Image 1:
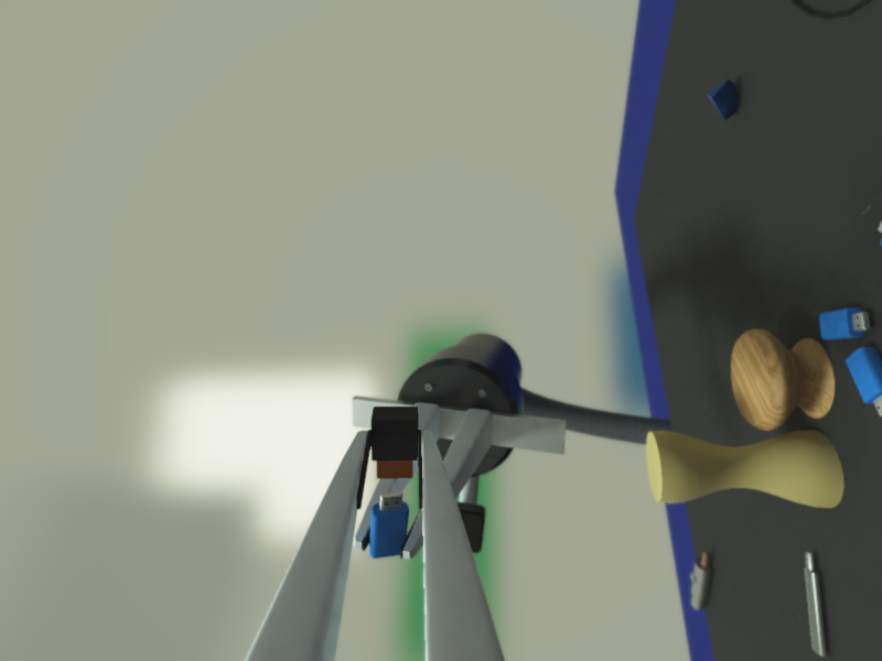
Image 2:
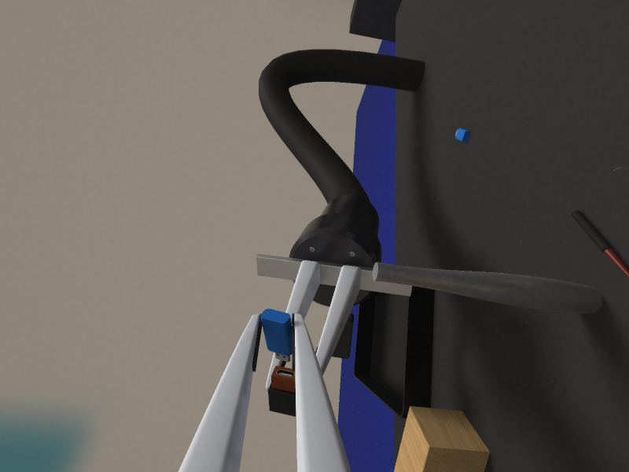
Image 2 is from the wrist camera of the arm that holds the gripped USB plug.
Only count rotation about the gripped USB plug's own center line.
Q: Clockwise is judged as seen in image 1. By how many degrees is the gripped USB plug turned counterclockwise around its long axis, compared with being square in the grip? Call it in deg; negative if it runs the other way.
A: 28
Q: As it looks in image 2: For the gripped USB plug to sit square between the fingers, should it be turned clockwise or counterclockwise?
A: Counterclockwise
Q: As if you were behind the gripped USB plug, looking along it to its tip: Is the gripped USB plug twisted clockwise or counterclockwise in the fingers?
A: Clockwise
